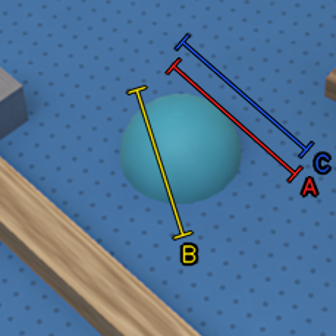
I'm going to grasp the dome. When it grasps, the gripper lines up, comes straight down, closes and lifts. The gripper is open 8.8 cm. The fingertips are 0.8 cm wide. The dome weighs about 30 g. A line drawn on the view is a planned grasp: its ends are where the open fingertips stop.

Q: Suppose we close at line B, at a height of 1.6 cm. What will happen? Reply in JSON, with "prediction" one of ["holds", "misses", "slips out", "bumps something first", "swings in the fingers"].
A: {"prediction": "slips out"}
